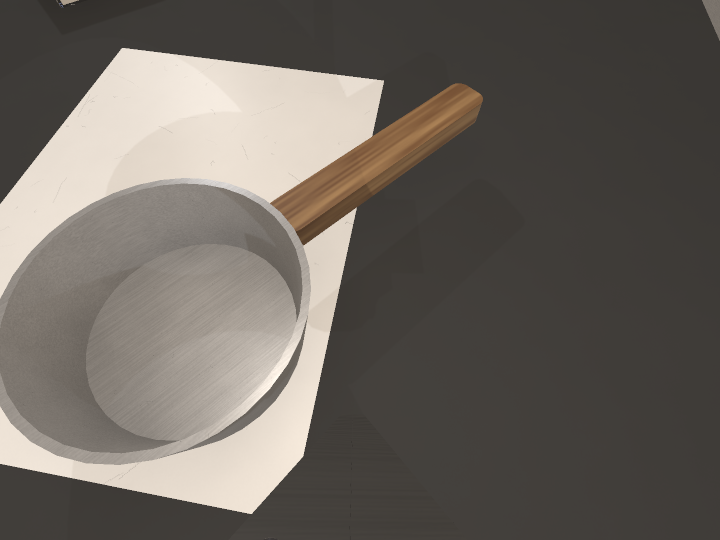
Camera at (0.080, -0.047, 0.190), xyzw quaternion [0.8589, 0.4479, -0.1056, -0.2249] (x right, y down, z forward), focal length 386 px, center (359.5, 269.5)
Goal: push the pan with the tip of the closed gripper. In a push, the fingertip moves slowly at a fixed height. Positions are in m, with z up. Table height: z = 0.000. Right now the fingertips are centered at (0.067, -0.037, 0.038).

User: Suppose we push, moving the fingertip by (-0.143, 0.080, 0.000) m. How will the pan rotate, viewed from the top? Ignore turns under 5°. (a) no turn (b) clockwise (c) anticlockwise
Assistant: c

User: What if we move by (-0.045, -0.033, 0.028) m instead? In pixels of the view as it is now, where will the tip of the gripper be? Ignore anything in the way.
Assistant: (187, 362)

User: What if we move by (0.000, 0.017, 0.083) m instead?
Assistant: (428, 324)
